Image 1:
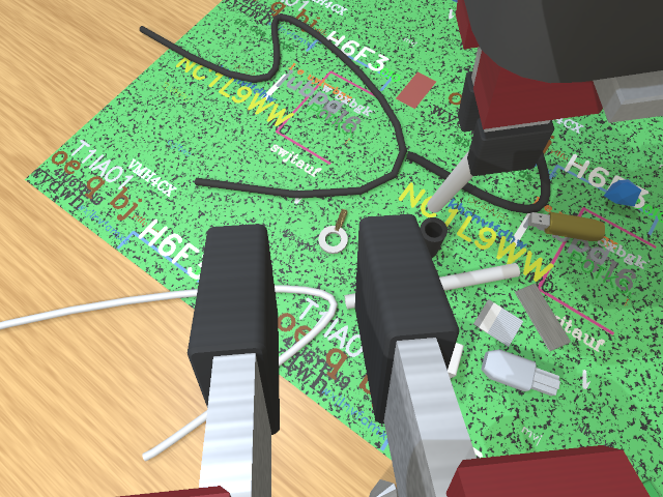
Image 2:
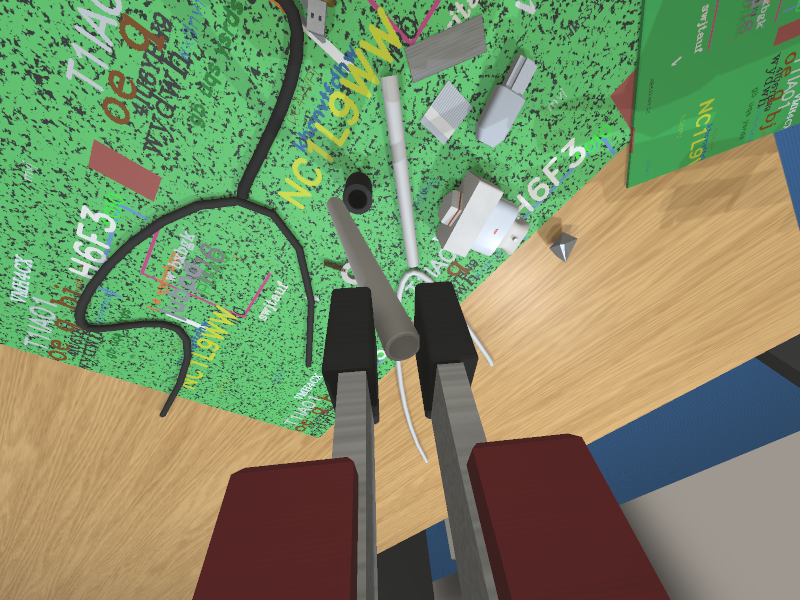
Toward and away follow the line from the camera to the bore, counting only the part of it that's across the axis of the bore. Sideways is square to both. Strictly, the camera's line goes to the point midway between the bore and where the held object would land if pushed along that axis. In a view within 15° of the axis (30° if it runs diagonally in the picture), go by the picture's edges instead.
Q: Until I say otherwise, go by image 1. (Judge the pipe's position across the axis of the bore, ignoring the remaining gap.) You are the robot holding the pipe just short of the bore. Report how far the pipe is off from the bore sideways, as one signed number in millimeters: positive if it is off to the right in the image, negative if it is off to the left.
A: -5.4 mm
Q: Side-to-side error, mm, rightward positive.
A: -5.4 mm
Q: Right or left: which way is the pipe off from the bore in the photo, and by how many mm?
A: Left, 5.4 mm
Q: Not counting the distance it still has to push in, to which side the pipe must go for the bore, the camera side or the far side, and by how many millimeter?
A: To the camera side, 10.3 mm.
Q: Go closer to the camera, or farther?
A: Closer.
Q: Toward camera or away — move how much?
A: 10.3 mm toward the camera.
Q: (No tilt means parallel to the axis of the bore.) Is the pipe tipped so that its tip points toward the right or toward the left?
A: Its tip points toward the left.
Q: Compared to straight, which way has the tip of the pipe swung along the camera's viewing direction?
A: Away from the camera
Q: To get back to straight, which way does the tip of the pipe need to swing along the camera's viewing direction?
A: Toward the camera
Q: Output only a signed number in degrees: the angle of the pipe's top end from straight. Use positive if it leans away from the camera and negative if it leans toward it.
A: -12
